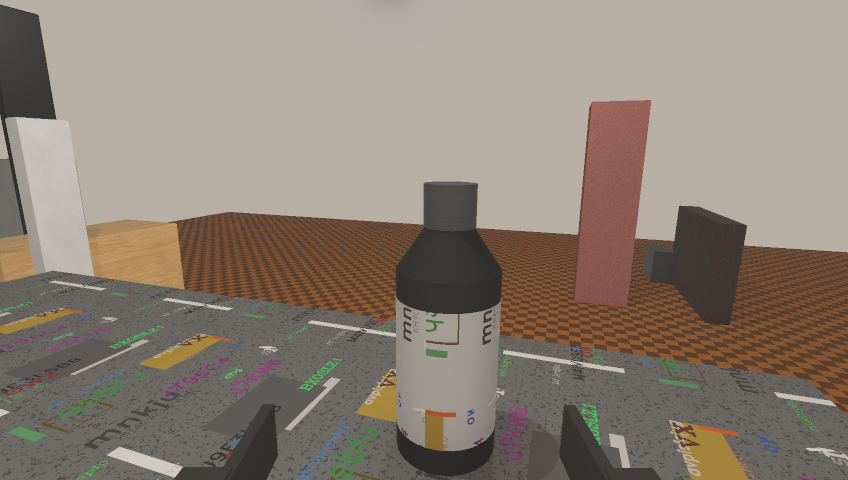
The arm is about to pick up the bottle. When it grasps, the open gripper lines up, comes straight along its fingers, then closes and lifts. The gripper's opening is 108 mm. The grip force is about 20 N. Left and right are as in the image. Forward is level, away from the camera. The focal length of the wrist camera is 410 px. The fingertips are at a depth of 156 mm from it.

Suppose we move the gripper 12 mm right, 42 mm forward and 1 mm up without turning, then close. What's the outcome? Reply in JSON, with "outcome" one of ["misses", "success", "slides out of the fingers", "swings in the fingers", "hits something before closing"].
{"outcome": "misses"}

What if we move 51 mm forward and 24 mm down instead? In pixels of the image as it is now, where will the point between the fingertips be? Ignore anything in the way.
[420, 405]

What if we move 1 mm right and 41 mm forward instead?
[421, 373]
